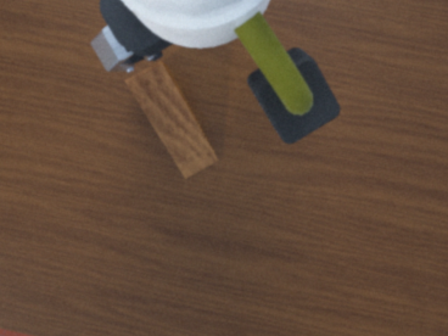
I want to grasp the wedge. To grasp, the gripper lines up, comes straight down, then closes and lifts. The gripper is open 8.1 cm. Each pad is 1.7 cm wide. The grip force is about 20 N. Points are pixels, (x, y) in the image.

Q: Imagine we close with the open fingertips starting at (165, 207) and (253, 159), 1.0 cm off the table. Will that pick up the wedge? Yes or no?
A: No
